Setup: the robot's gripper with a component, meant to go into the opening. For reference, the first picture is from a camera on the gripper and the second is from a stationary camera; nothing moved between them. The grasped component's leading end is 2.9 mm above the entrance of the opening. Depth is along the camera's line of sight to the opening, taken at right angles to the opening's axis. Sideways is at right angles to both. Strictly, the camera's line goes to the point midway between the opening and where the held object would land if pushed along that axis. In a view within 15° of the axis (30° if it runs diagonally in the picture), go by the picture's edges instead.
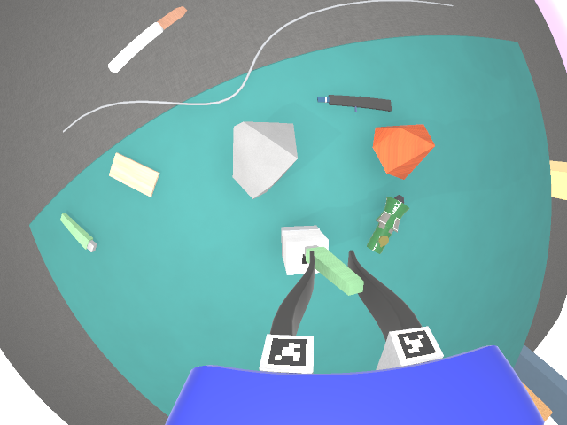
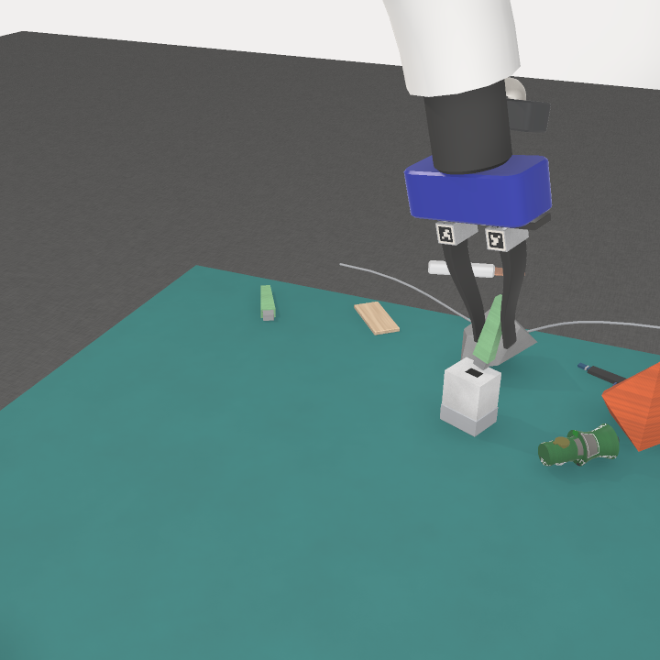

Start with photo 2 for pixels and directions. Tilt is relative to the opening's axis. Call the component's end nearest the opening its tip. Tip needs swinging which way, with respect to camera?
Toward the camera.

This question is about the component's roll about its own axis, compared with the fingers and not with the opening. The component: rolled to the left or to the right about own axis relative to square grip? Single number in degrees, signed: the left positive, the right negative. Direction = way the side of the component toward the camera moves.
+1

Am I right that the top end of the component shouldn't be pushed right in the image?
Yes

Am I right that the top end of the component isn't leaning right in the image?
No

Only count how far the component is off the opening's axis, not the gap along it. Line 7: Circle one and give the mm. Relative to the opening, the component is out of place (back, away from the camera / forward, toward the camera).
Back, away from the camera, 7.7 mm

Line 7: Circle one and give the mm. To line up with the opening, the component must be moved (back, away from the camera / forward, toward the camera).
Forward, toward the camera, 7.7 mm

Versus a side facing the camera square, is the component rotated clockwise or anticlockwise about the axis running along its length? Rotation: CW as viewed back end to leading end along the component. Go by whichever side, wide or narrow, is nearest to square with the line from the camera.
clockwise

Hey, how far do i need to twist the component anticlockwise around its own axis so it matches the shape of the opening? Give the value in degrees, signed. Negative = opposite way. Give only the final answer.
0
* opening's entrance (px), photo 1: (309, 258)
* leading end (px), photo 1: (310, 249)
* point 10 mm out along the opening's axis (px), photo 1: (312, 263)
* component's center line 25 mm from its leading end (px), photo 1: (323, 261)
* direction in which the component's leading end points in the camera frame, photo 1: [-0.29, -0.20, 0.93]
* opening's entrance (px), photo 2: (474, 372)
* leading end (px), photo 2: (480, 365)
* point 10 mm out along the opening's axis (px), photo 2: (475, 362)
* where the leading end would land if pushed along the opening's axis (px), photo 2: (480, 368)
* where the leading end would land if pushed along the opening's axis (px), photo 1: (309, 248)

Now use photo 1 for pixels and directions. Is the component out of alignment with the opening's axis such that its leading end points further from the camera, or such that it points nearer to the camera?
nearer

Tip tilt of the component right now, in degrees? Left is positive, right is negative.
+10°
